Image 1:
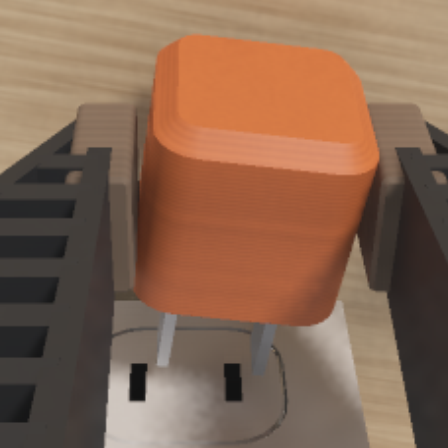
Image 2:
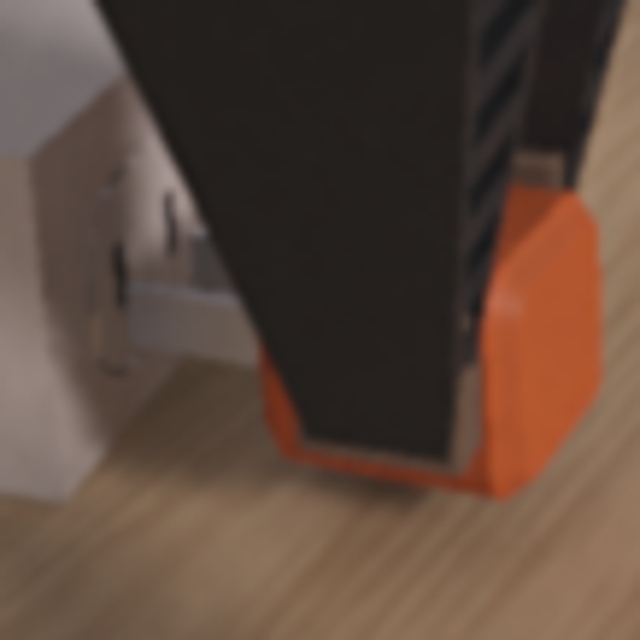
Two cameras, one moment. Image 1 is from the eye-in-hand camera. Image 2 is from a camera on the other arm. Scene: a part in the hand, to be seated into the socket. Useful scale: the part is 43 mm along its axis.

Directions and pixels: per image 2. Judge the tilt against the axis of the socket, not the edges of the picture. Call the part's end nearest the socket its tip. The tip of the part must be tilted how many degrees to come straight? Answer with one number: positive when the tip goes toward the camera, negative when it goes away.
+8.2°

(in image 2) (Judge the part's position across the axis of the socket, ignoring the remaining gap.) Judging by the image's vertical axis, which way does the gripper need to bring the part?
Up

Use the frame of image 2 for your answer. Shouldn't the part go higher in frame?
Yes

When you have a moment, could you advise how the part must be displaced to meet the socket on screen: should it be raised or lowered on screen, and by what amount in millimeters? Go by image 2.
Raised, 3 mm

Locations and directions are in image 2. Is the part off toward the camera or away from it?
toward
